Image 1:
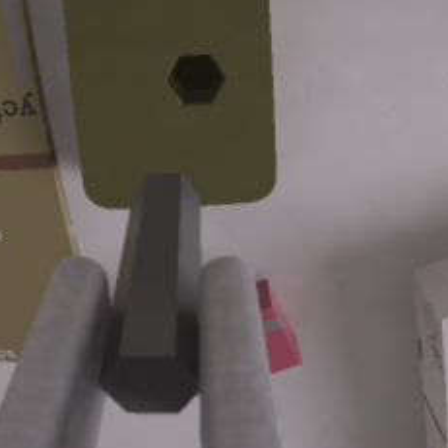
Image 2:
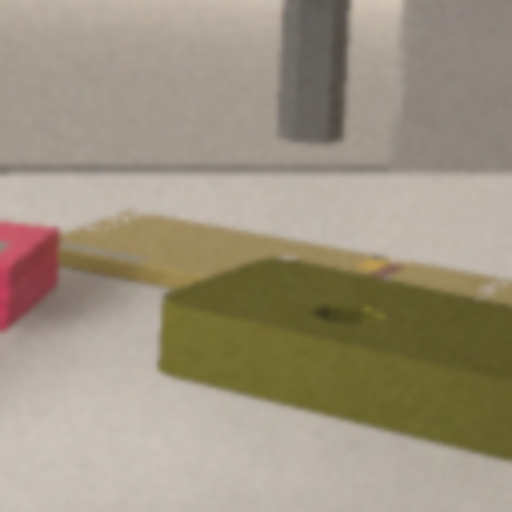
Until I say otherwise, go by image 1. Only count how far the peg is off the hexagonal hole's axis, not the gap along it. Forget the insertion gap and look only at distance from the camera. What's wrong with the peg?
Too far from the camera.

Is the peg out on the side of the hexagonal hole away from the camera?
Yes

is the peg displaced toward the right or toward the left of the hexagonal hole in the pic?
toward the left

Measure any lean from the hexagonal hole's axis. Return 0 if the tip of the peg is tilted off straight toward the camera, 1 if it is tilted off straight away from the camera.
0

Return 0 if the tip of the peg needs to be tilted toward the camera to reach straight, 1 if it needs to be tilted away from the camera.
1
